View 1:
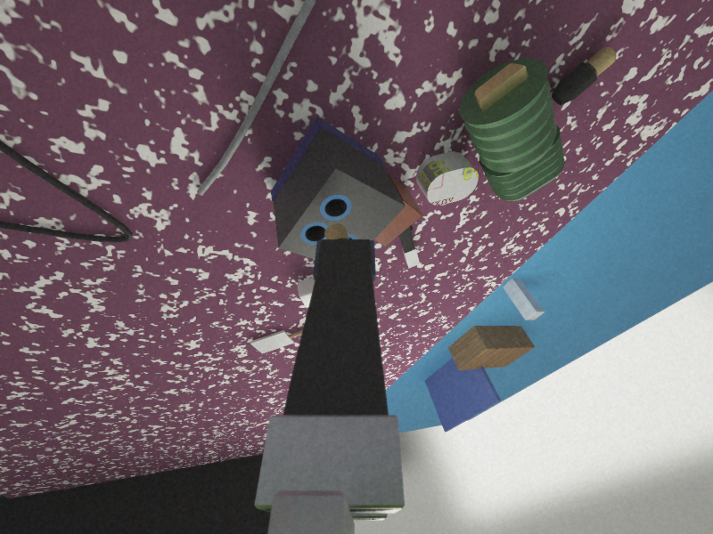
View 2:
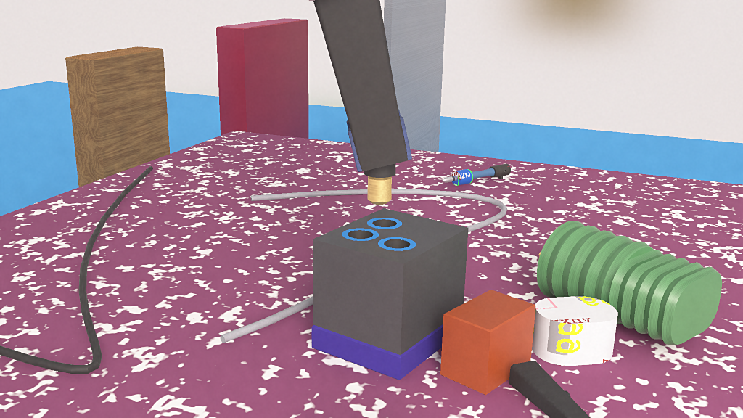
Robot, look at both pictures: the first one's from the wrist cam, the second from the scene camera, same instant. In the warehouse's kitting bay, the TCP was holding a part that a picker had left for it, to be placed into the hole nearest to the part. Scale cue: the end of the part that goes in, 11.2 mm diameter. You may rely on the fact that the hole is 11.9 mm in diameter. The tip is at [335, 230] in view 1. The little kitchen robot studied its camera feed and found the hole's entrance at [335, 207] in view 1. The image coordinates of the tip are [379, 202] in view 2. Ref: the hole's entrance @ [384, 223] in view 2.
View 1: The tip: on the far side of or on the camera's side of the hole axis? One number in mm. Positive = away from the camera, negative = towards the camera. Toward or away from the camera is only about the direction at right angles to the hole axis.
4
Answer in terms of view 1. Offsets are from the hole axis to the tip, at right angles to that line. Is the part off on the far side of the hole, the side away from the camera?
Yes
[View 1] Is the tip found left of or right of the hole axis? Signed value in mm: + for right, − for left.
-4
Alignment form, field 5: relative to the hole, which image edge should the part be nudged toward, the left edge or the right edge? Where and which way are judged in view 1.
Right edge
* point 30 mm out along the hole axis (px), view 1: [348, 247]
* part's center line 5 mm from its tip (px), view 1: [336, 236]
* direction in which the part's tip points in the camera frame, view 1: [-0.24, -0.73, 0.64]
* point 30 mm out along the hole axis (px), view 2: [386, 163]
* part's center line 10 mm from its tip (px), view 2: [379, 181]
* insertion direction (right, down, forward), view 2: [-0.02, 0.95, 0.31]
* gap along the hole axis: 12 mm
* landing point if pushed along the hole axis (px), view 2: [378, 226]
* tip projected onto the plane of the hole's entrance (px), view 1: [330, 215]
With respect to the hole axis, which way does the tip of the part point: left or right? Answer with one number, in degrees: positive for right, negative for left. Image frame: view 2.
0
